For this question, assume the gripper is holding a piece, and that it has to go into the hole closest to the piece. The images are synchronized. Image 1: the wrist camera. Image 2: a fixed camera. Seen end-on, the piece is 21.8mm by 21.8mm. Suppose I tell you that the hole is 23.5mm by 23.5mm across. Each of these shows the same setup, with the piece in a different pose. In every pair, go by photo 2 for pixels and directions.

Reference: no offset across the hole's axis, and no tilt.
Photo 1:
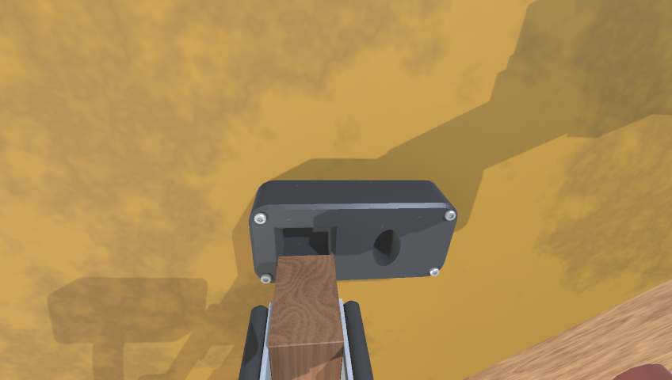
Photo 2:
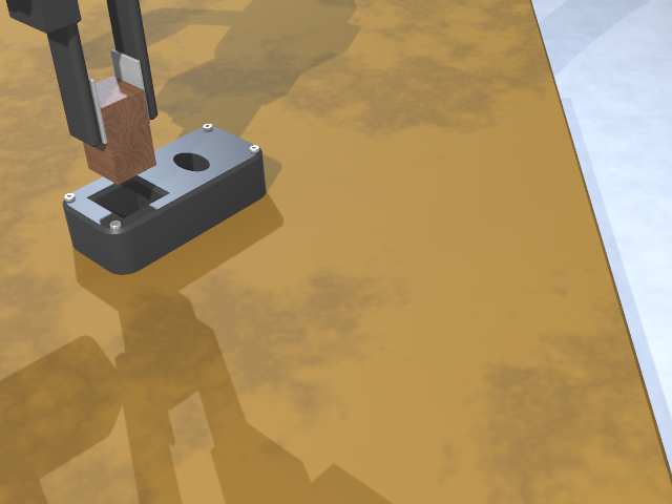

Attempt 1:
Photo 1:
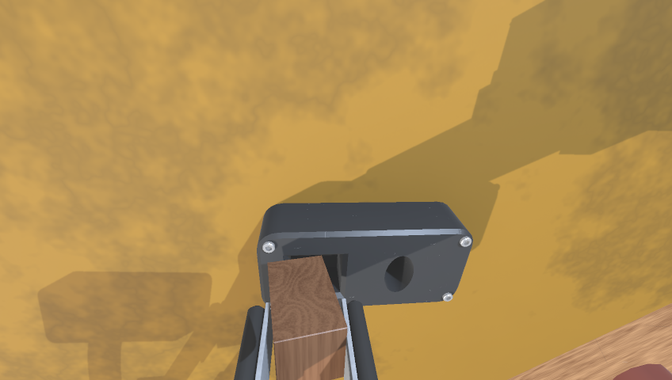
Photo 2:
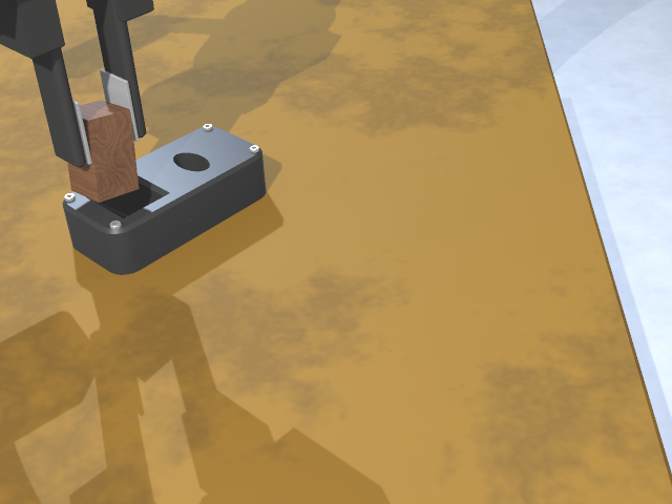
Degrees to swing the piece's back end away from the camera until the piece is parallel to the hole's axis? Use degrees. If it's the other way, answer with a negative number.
-10

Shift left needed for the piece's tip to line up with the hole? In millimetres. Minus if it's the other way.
-10

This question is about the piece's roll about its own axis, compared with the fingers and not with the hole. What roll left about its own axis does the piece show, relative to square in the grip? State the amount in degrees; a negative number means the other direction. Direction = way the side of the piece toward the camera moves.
-1

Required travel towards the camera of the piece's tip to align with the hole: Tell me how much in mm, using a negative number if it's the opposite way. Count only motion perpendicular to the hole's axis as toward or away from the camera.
0
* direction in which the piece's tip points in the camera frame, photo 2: [0.01, 0.90, 0.43]
